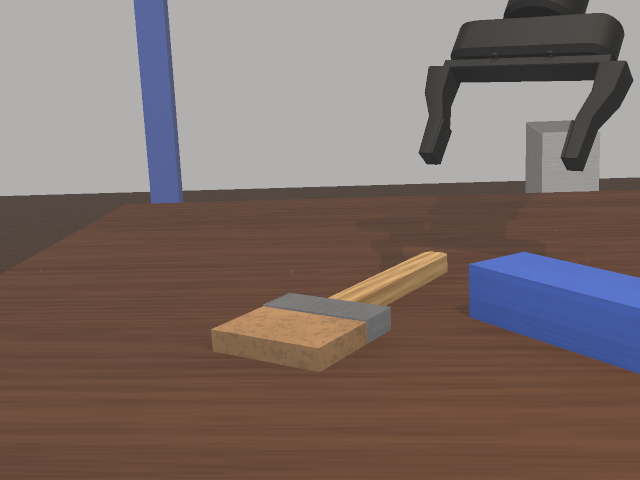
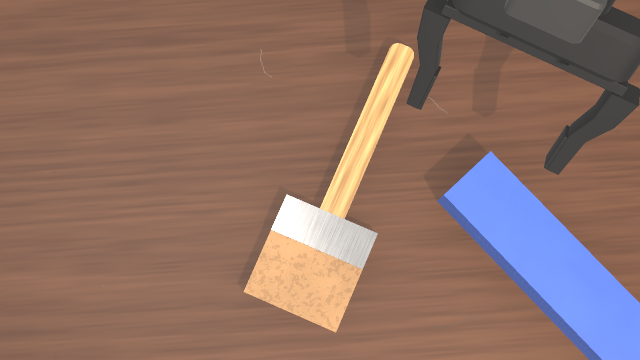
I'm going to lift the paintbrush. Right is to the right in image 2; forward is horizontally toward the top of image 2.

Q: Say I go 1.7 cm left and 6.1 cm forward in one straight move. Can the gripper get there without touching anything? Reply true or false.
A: true
